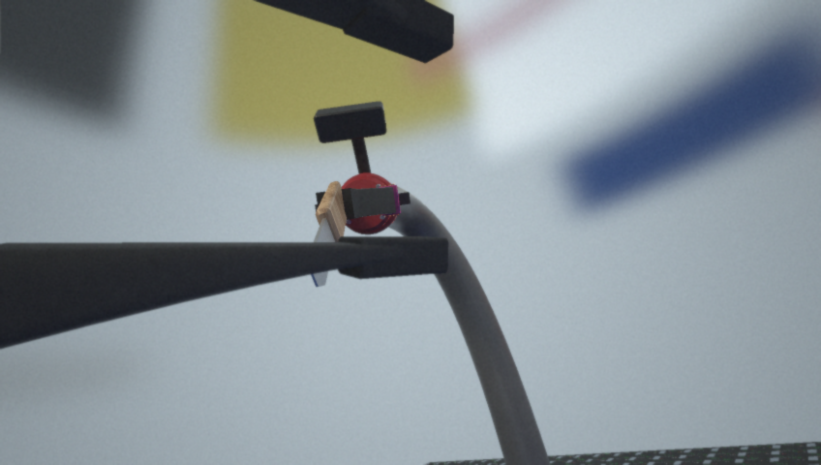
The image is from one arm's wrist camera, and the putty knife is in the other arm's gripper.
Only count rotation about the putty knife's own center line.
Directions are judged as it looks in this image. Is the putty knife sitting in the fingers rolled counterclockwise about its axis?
Yes
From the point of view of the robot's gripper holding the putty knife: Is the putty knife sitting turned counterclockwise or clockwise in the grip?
Clockwise
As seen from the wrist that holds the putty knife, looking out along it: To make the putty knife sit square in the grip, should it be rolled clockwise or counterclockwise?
Counterclockwise
